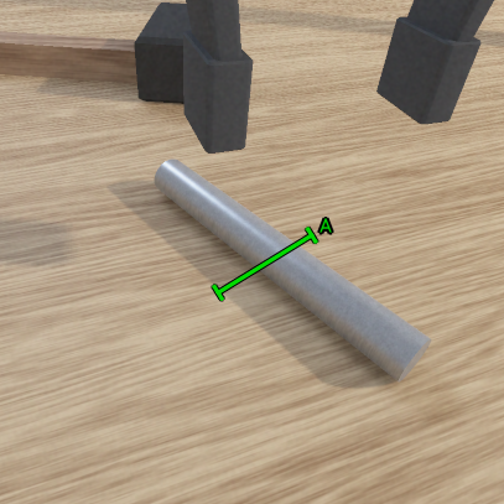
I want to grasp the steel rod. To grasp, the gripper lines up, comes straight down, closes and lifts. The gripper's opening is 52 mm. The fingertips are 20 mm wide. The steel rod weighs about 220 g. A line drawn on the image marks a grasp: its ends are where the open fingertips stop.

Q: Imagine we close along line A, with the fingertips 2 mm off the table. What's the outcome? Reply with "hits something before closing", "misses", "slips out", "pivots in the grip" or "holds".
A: holds
